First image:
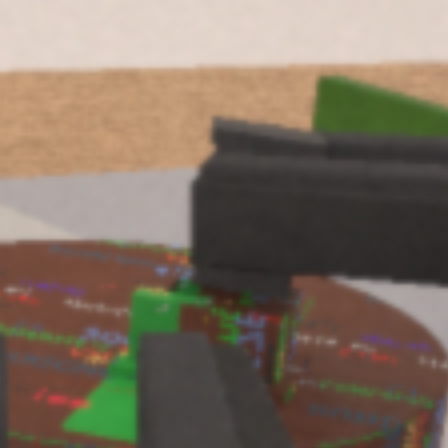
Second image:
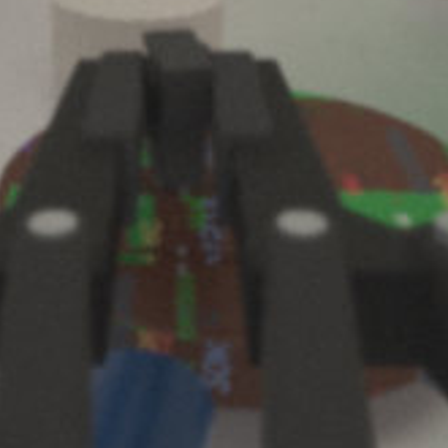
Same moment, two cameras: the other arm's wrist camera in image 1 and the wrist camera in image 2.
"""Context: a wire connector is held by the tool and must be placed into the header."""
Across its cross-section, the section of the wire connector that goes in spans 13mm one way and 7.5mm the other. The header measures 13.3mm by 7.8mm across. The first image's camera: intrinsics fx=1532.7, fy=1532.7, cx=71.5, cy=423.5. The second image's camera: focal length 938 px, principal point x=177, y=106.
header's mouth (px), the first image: x=219, y=291
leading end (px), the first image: x=239, y=285
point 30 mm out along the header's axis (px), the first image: x=243, y=68
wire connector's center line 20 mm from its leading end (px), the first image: x=267, y=139
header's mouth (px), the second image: x=176, y=165
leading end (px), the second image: x=174, y=165
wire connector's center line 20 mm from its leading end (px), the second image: x=177, y=55
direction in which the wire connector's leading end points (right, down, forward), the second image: [-0.03, 0.88, 0.48]
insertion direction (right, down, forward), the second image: [-0.02, 0.91, 0.42]
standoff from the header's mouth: 1.5 mm
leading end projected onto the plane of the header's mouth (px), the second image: x=173, y=173
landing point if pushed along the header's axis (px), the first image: x=238, y=295

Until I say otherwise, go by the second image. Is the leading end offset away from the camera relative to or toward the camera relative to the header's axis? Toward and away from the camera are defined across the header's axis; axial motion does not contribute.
toward

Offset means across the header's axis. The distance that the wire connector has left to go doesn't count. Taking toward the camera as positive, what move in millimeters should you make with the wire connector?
-2.7 mm

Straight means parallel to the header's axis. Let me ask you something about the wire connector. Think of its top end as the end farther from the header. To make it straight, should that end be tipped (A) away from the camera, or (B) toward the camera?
A

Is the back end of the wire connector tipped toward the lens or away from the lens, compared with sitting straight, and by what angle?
Toward the lens, 4°

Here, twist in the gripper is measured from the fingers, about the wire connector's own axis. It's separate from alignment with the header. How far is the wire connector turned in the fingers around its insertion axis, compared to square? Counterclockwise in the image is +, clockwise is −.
14°

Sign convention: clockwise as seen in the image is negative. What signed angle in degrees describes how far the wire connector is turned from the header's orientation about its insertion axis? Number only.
13

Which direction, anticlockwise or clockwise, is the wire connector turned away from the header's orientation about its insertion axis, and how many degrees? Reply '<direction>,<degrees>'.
anticlockwise,13
